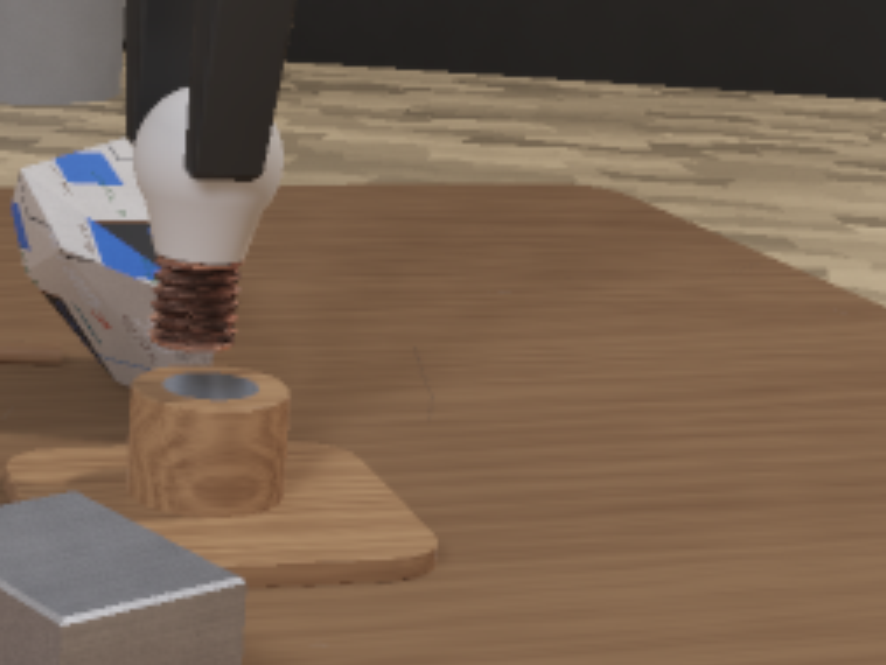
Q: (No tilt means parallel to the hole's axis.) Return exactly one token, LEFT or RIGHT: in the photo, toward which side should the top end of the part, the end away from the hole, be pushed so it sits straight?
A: LEFT

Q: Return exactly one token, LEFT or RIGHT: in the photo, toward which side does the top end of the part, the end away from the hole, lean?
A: RIGHT

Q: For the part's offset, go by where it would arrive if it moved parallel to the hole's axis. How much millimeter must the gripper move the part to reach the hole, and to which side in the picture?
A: 3 mm to the right
